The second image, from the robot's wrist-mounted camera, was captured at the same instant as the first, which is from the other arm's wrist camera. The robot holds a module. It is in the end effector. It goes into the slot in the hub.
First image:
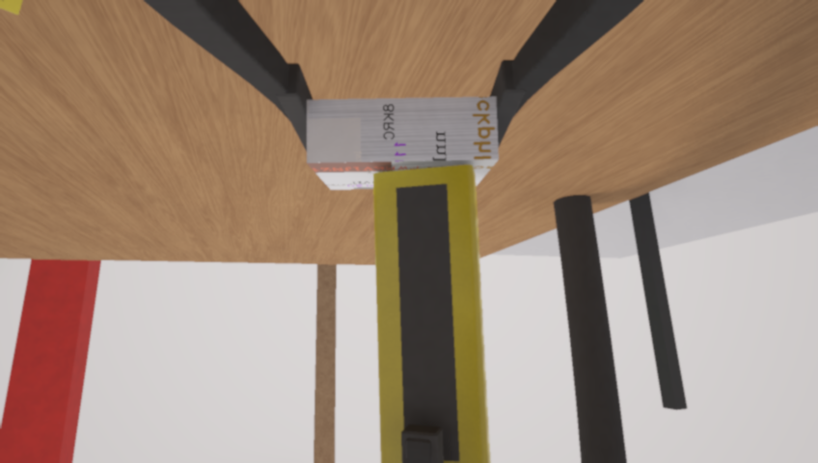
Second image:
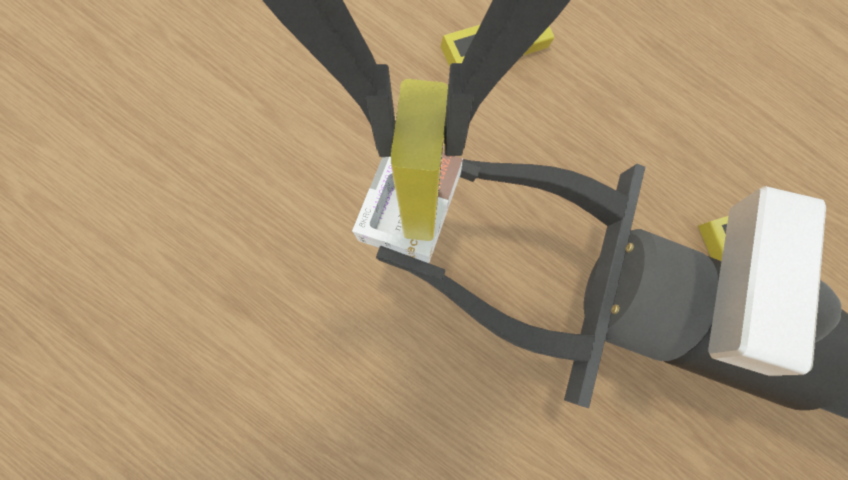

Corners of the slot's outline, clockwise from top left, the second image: (389, 171), (419, 181), (398, 237), (367, 226)
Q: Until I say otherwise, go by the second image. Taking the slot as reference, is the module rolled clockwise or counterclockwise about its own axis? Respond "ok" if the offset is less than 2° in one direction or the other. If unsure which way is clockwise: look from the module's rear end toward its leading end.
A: Counterclockwise
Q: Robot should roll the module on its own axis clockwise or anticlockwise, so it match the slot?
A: clockwise
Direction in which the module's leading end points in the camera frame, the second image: [0.00, 0.25, 0.97]
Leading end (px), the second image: (421, 210)
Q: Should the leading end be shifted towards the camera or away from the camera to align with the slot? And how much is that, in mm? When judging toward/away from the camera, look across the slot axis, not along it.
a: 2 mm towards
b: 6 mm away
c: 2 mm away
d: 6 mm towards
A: b
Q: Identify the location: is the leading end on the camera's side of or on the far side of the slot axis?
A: Camera's side
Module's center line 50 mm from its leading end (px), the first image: (431, 343)
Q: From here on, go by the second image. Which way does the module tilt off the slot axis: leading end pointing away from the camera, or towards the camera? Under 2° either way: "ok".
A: ok
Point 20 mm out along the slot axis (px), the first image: (425, 239)
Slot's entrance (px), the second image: (393, 203)
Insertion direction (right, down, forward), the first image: [-0.02, -1.00, 0.09]
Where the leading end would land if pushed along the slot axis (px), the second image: (421, 211)
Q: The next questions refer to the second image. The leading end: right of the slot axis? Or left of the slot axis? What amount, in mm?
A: Right, 13 mm
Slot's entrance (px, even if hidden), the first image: (424, 179)
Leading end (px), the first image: (425, 174)
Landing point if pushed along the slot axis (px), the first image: (424, 169)
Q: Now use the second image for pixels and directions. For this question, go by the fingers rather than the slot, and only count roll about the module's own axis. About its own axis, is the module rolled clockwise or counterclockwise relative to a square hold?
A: Clockwise
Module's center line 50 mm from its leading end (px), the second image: (420, 169)
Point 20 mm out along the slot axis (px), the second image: (390, 188)
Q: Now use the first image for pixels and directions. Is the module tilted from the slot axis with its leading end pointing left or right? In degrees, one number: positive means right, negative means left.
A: -1
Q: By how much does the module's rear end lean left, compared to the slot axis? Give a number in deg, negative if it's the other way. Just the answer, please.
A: -1
